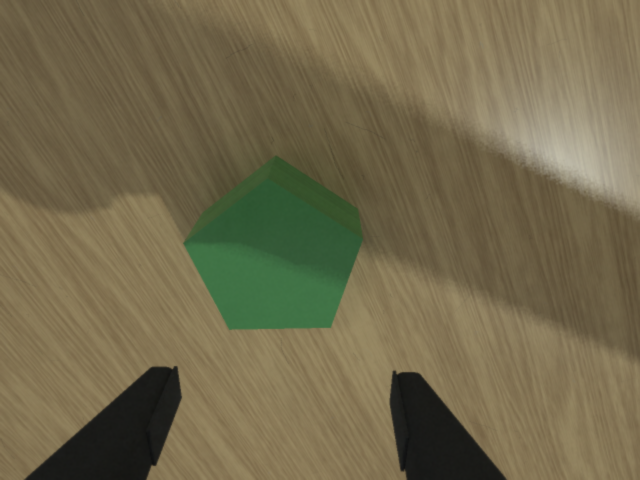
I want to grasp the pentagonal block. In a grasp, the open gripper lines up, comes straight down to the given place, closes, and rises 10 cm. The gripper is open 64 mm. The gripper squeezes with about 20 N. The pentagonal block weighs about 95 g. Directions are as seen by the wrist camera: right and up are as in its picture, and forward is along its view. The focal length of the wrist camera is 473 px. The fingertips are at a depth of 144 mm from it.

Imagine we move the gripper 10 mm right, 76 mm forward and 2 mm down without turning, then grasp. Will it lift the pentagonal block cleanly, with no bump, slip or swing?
No
